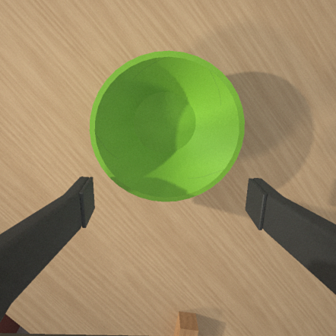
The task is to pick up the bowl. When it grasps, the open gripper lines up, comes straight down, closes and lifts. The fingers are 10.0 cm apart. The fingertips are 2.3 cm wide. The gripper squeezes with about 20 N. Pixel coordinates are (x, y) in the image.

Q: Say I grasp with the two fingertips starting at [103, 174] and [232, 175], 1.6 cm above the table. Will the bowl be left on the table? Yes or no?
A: Yes
